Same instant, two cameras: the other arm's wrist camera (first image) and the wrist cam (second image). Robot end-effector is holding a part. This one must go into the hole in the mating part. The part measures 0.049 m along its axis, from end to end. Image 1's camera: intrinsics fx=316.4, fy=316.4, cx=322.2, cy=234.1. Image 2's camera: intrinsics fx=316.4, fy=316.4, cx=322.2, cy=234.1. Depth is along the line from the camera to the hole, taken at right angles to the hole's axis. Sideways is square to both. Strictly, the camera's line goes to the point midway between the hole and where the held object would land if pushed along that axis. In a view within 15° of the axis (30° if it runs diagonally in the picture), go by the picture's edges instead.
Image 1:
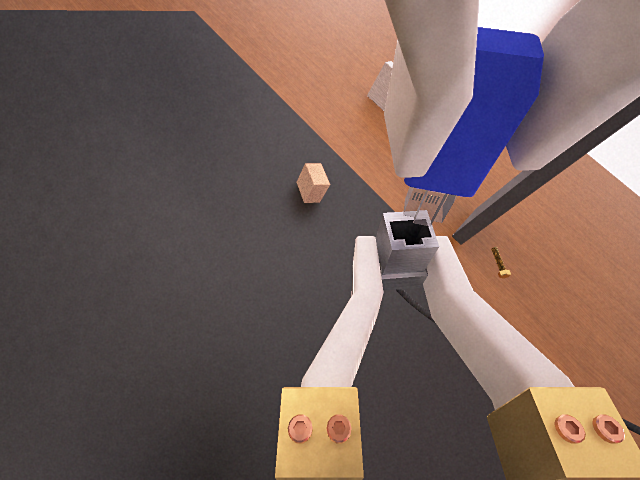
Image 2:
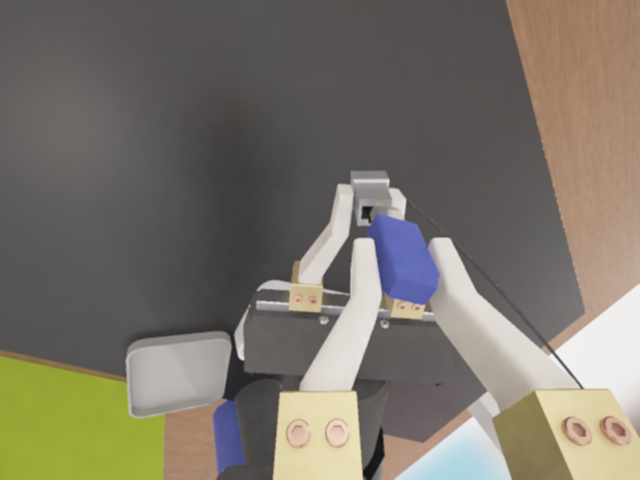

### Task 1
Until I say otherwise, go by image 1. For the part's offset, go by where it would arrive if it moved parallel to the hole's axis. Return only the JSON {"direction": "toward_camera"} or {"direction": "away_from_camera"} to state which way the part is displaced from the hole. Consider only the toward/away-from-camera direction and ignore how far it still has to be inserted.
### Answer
{"direction": "away_from_camera"}
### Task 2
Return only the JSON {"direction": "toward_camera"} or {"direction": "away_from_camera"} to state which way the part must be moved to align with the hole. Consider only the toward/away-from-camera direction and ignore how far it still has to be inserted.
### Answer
{"direction": "toward_camera"}
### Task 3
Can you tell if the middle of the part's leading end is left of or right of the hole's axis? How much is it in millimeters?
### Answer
right, 1.2 mm
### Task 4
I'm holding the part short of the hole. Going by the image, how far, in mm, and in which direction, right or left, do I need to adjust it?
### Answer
1.2 mm, left
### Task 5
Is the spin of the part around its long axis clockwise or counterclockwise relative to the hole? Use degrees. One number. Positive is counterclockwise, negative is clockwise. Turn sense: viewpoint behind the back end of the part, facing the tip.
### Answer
-19
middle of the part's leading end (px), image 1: (422, 211)
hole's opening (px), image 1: (410, 229)
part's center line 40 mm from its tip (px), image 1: (479, 90)
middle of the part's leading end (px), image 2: (385, 211)
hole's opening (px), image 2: (374, 212)
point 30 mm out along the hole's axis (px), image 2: (385, 253)
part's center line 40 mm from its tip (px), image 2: (405, 272)
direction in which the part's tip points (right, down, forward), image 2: [-0.01, -0.57, 0.82]
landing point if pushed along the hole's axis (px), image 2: (383, 206)
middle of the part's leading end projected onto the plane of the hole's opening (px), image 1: (418, 219)
